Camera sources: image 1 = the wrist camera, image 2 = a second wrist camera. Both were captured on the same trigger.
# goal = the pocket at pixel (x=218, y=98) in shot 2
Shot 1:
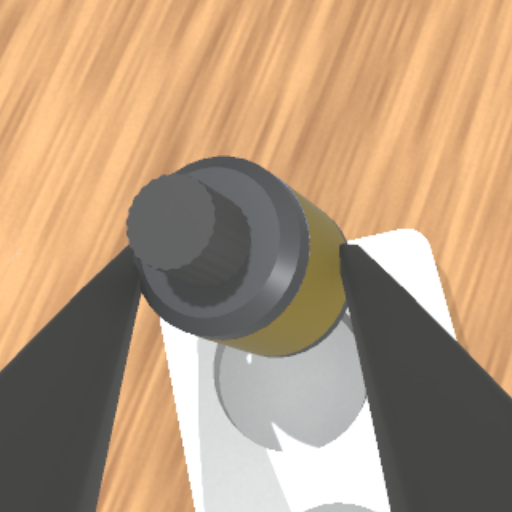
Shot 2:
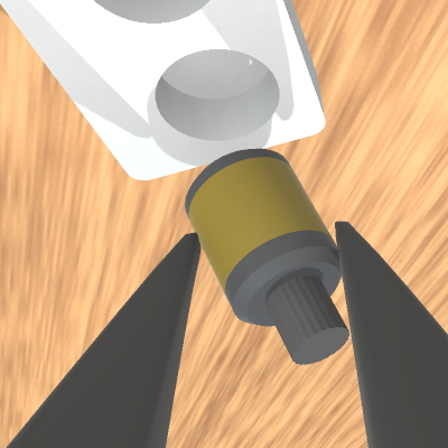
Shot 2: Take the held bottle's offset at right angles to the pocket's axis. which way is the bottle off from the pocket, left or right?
right
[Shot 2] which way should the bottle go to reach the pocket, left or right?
left
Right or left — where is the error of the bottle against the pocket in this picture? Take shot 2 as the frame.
Right
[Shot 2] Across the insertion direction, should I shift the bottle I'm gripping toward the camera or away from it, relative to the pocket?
I should shift it toward the camera.
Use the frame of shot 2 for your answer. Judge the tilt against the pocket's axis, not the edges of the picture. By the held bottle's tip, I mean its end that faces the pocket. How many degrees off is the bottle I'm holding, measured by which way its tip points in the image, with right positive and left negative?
-17.3°
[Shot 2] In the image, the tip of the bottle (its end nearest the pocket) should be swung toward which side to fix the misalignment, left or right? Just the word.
right
